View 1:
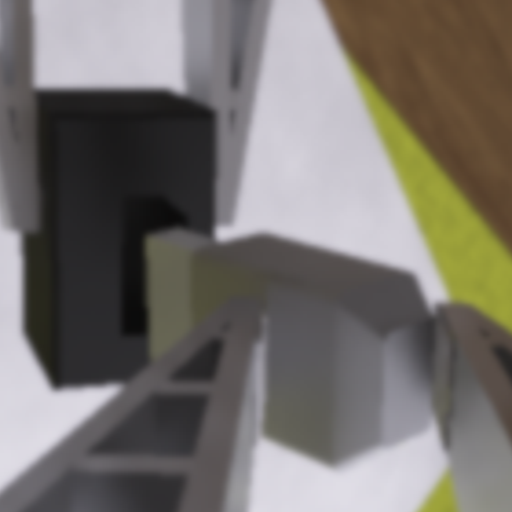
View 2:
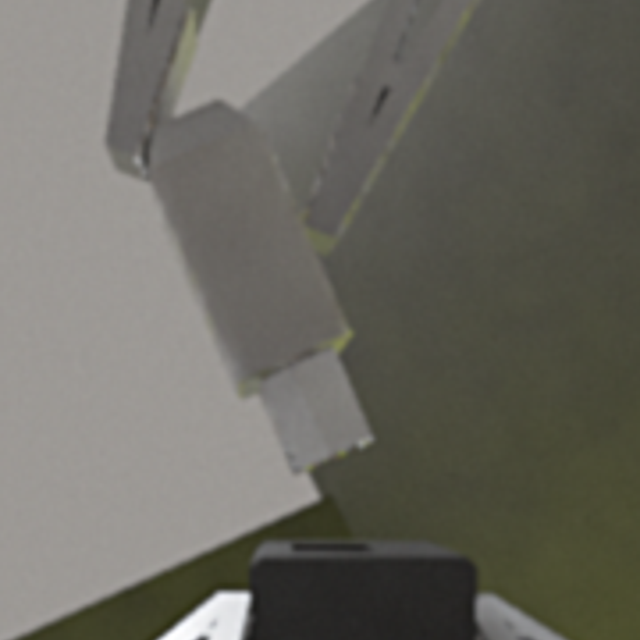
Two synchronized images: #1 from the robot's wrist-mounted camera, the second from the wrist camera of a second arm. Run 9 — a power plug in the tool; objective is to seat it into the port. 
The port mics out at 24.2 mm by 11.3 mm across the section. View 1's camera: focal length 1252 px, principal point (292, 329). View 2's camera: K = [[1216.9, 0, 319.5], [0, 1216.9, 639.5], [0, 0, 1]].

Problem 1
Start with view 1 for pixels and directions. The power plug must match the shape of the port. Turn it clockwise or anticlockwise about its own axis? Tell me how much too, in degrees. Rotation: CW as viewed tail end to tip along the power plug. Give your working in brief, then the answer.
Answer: Across its tip, its midline runs from (172, 229) to (176, 370)
Matched to the port, that would run from (175, 229) to (173, 370)
So it's rolled about 3° anticlockwise
So: clockwise, 3°
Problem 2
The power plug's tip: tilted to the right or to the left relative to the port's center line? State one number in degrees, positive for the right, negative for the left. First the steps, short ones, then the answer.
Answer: Tip at (174, 301)
30 mm back along its center line: (306, 347)
If it were straight, that would be at (231, 359)
The difference has a component of 81.3 px to the right
At about 6.74 px/mm, that's 81.3 / 6.74 = 12.1 mm
Its tail end leans asin(12.1 / 30) = 24° that way, so its tip points to the left
So: -24
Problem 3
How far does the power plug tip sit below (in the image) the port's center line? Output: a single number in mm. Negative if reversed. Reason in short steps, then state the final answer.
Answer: Tip at (174, 301), port at (154, 266)
Gap along the axis ≈ 12.7 mm
Pushed straight in, it lands at (154, 281)
Its miss has a component of 14.8 px toward the bottom of the picture
Scale that way ≈ 5.73 px/mm
Offset = 14.8 / 5.73 = 2.6 mm
So: 2.6
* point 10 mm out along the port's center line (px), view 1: (169, 281)
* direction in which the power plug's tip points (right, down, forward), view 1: [-0.70, -0.24, 0.68]
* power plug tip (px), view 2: (330, 459)
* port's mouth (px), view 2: (331, 547)
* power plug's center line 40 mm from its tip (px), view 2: (216, 196)
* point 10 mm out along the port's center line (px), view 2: (331, 477)
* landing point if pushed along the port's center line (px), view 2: (330, 546)
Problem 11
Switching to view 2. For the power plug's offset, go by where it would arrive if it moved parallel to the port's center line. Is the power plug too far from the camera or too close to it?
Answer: Too far from the camera, by 2.6 mm.
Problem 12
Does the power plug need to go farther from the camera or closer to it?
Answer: Closer to the camera, by 2.6 mm.
